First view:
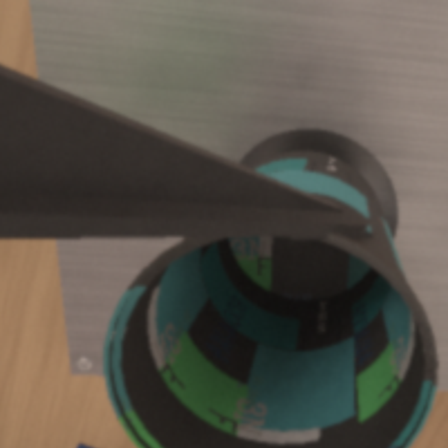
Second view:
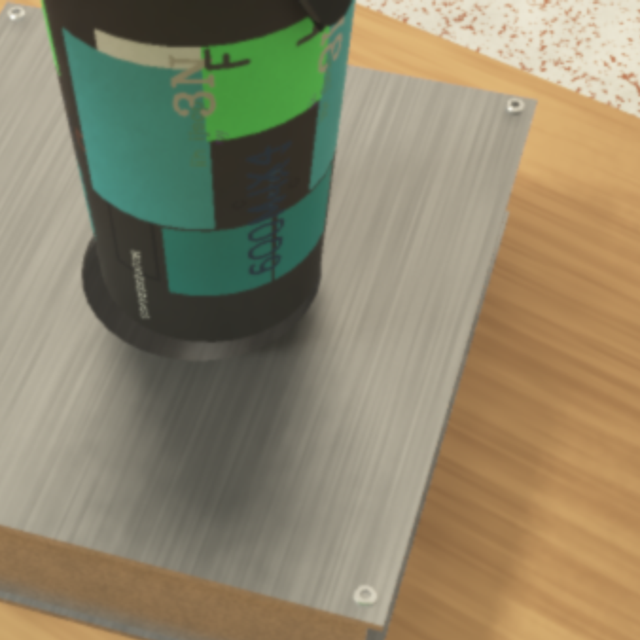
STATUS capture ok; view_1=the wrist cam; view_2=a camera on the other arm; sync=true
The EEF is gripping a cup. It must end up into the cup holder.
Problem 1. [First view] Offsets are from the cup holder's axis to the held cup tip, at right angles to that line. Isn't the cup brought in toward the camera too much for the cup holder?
No
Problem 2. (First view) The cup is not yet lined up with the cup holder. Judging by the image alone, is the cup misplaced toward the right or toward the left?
Toward the left
